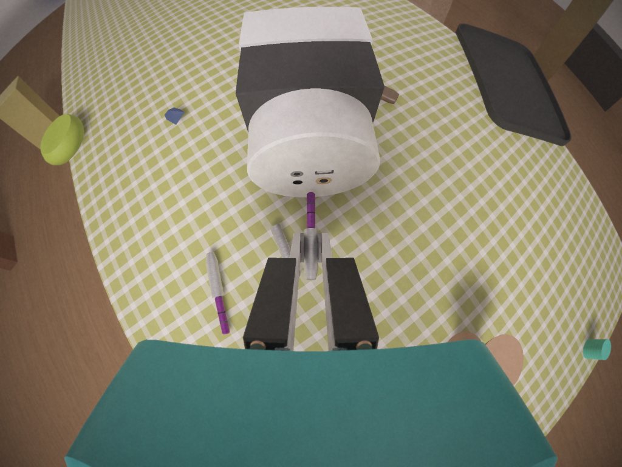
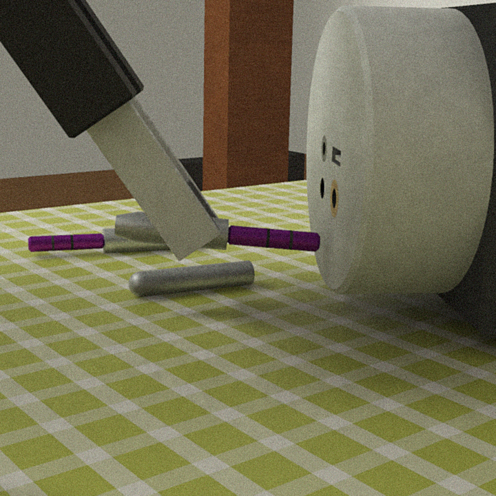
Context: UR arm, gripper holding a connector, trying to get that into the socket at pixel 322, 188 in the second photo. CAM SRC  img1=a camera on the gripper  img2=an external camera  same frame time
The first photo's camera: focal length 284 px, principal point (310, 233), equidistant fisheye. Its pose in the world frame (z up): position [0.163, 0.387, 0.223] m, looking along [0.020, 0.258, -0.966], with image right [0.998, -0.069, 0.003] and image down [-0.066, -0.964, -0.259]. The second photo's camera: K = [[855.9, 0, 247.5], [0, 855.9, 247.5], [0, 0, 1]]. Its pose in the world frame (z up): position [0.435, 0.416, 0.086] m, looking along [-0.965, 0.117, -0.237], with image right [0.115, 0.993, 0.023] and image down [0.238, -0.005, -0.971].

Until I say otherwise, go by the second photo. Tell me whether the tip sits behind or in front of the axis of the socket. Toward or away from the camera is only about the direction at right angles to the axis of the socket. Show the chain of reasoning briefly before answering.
The second photo: tip at (319, 242), socket at (322, 188)
The first photo: tip at (310, 193), socket at (297, 182)
Let g be the gap along the axis, d the offset away from the second photo's camera, and s the offset downward in the second photo
s ≈ 17.8 mm
In the second photo it looks 0.9 mm out along the axis: 0.98 g + 0.2 d - 0.01 s = 0.9
In the first photo it looks 9.6 mm across the axis (right is positive): -0.98 d + 0.22 s = 9.6
Solving: g = 2.3 mm, d = -5.8 mm
Final answer: In front

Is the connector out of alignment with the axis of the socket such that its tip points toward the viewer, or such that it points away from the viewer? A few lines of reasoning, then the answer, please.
If it were straight, the connector would be seen about 79° from end-on
It's seen about 81° from end-on
Its tail end leans 81 - 79 = 2° away from the viewer, so its tip points toward the viewer
Final answer: Toward

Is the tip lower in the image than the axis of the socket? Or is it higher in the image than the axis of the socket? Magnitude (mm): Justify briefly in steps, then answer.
Tip at (319, 242), socket at (322, 188)
Gap along the axis ≈ 2.2 mm
Pushed straight in, it lands at (326, 242)
Its miss has a component of 54.2 px toward the bottom of the picture
Scale that way ≈ 3.05 px/mm
Offset = 54.2 / 3.05 = 17.8 mm
Final answer: 17.8 mm lower

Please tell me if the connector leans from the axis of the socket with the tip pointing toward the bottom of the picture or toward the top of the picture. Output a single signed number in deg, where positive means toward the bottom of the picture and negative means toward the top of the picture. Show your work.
Tip at (319, 242)
50 mm back along its center line: (165, 229)
If it were straight, that would be at (164, 243)
The difference has a component of 13.6 px toward the top of the picture
At about 3.13 px/mm, that's 13.6 / 3.13 = 4.3 mm
Its tail end leans asin(4.3 / 50) = 5° that way, so its tip points toward the bottom of the picture
Final answer: 5
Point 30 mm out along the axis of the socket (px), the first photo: (300, 222)
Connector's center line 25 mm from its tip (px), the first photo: (310, 223)
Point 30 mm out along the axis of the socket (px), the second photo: (232, 187)
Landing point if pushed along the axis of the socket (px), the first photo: (310, 190)

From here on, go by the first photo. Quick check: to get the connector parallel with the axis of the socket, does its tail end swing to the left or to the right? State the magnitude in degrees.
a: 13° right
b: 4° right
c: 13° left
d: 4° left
b

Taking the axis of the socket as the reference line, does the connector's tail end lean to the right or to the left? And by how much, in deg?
4° left
